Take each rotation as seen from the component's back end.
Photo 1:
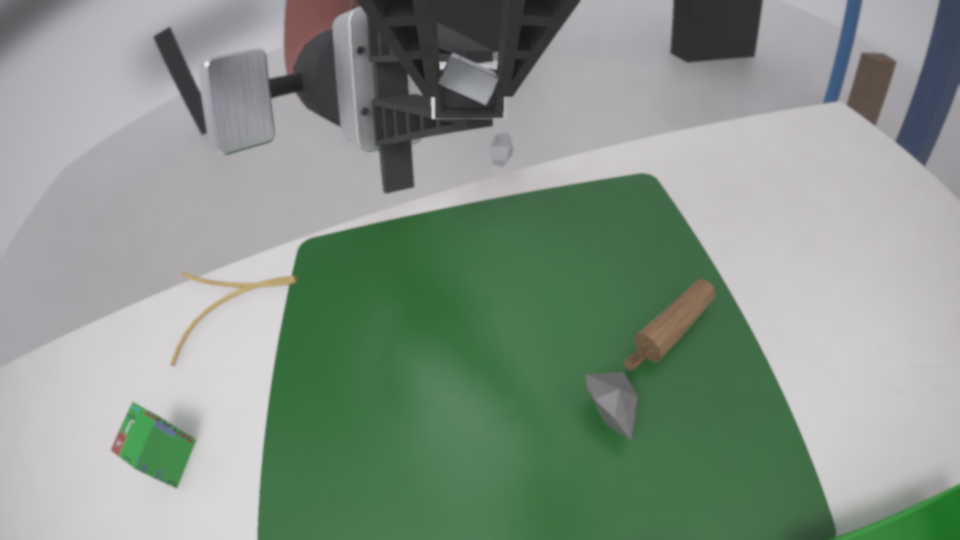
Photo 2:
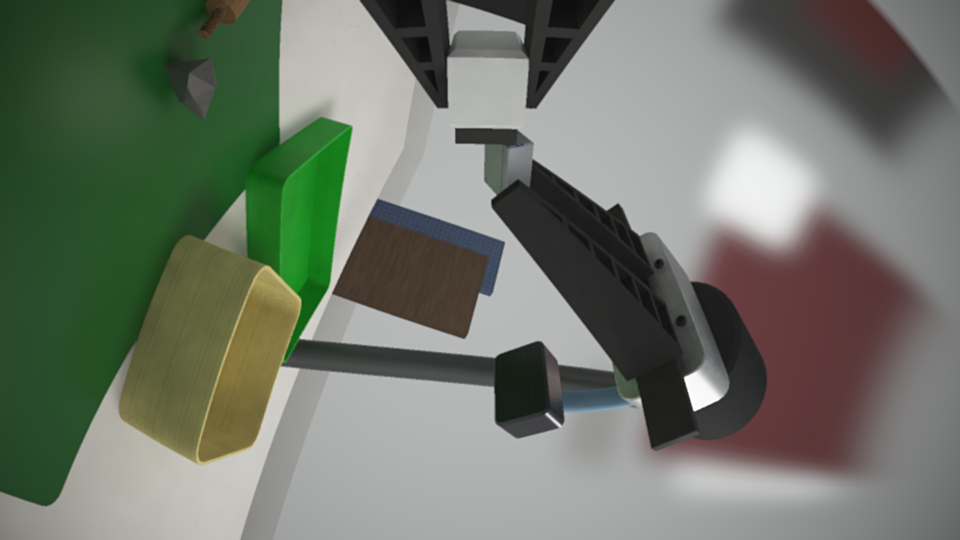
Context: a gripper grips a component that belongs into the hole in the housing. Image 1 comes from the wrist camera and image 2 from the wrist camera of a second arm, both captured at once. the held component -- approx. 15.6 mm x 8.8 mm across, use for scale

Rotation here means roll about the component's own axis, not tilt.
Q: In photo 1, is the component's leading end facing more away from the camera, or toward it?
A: Away
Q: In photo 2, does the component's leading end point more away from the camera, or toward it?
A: Toward
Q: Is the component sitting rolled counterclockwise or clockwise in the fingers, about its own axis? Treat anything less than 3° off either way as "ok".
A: Clockwise
